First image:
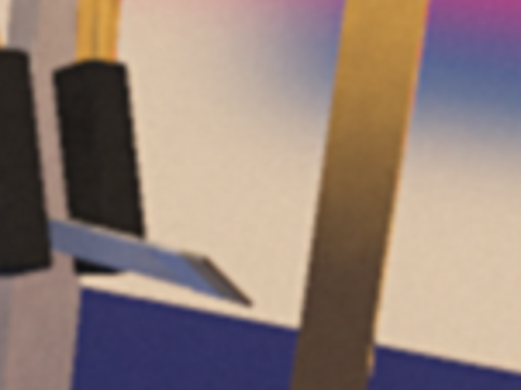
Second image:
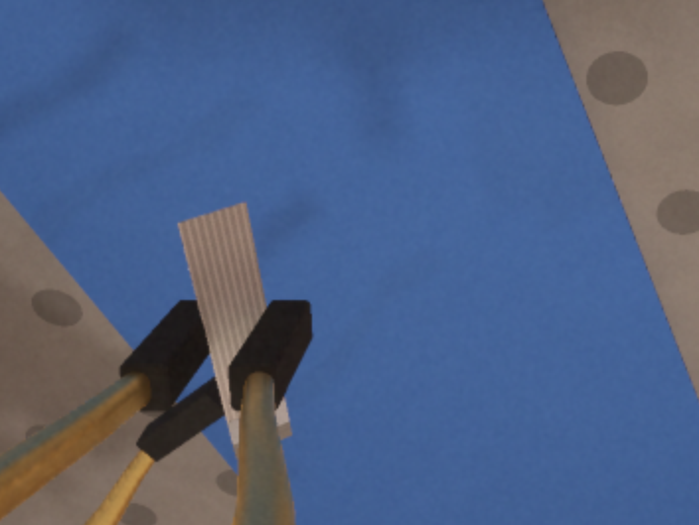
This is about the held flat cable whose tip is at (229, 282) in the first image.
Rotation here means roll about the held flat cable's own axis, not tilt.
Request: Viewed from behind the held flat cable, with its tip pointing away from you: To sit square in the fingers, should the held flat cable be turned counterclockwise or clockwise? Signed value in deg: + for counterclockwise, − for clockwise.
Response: -31

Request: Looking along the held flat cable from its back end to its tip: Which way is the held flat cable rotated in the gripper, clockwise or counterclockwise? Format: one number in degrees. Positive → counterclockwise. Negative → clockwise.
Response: 31

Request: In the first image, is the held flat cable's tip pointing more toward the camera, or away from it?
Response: Toward

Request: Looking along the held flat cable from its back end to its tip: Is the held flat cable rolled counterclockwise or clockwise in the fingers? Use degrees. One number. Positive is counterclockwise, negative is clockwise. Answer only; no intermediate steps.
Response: 31
